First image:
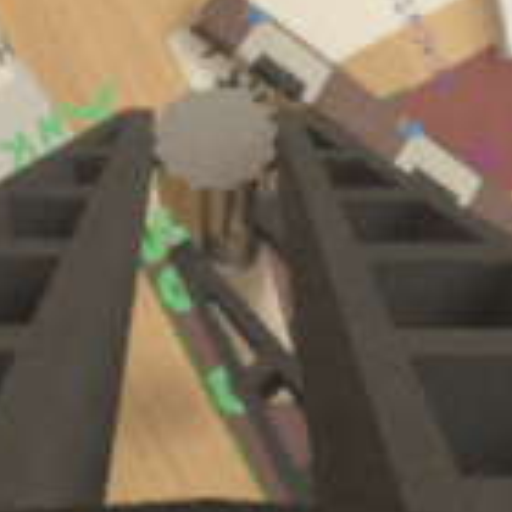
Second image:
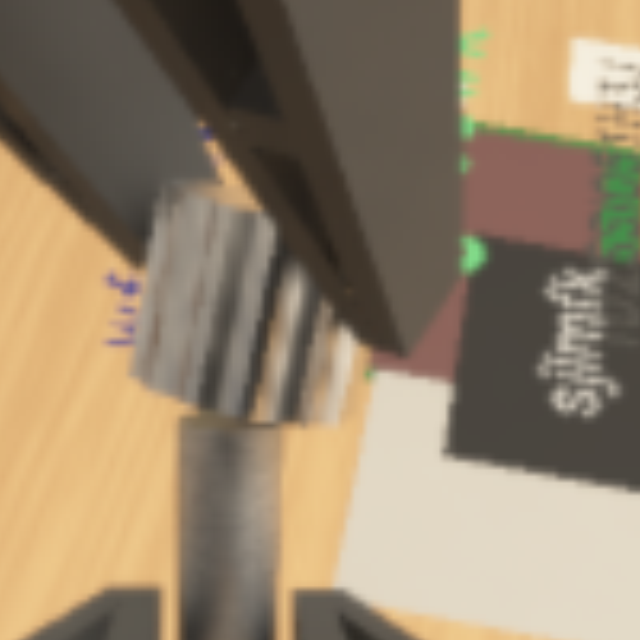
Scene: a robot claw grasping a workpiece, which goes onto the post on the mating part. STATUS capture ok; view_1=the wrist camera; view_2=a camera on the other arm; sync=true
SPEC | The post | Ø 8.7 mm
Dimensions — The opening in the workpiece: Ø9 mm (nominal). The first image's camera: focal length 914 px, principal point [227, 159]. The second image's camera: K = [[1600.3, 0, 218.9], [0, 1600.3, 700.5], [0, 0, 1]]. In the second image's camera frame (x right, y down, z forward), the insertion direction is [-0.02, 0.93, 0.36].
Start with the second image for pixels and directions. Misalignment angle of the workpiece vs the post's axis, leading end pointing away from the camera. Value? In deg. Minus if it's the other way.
1

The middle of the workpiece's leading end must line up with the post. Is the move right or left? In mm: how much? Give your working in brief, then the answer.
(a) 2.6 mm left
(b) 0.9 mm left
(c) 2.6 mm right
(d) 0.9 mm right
Leading end at [242, 393], post at [230, 419]
Gap along the axis ≈ 2.4 mm
Pushed straight on, it lands at [241, 423]
Its miss has a component of 10.8 px right
Scale that way ≈ 12.46 px/mm
Offset = 10.8 / 12.46 = 0.9 mm
So: b

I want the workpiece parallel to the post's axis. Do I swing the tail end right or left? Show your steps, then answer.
Leading end at [242, 393]
10 mm back along its center line: [267, 266]
If it were straight, that would be at [244, 263]
The difference has a component of 22.6 px right
At about 12.99 px/mm, that's 22.6 / 12.99 = 1.7 mm
Its tail end leans asin(1.7 / 10) = 10° that way, so its leading end points left
So: Left
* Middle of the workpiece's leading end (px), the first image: [214, 187]
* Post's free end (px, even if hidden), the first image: [206, 191]
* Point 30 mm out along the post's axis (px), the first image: [171, 94]
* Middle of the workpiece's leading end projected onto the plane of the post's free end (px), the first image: [216, 193]

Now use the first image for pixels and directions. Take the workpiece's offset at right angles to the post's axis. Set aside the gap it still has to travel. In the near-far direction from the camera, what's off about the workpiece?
It's too near the camera.

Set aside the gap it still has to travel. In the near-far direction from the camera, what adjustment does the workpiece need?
Move it farther from the camera.
